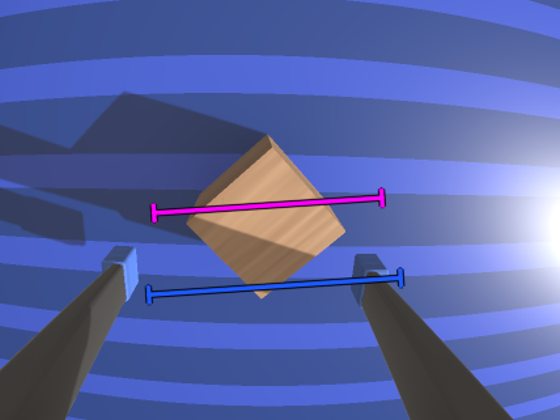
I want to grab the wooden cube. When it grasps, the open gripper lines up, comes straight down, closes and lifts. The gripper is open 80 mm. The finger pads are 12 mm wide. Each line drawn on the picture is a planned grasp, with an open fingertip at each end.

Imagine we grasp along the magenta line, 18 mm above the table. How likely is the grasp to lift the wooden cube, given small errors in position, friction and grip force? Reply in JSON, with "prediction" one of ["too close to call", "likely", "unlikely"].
{"prediction": "likely"}
